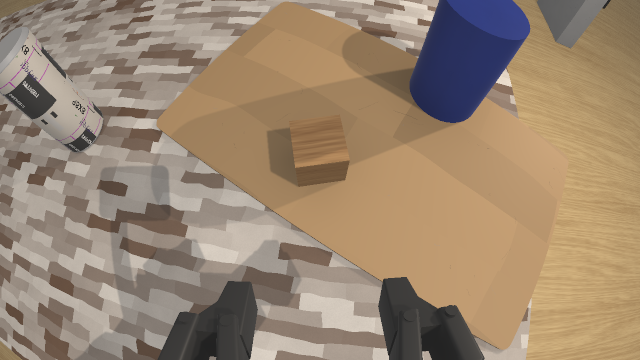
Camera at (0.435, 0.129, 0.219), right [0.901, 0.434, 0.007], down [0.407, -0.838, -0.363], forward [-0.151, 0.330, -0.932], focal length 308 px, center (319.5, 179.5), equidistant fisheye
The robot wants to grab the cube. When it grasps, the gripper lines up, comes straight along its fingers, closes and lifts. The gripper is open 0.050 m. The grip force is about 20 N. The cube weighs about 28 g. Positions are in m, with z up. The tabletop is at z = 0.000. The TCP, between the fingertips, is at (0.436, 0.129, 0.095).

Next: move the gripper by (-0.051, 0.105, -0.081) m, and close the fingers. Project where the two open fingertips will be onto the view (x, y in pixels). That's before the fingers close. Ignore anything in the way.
(285, 136) and (350, 134)

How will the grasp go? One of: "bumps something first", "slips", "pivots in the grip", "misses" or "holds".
holds

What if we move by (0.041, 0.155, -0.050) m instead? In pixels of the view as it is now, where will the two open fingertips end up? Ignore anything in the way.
(429, 111) and (487, 114)

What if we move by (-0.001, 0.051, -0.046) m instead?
(311, 215) and (397, 212)

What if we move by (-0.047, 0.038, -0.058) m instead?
(237, 206) and (317, 204)

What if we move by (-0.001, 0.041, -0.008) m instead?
(298, 212) and (408, 209)
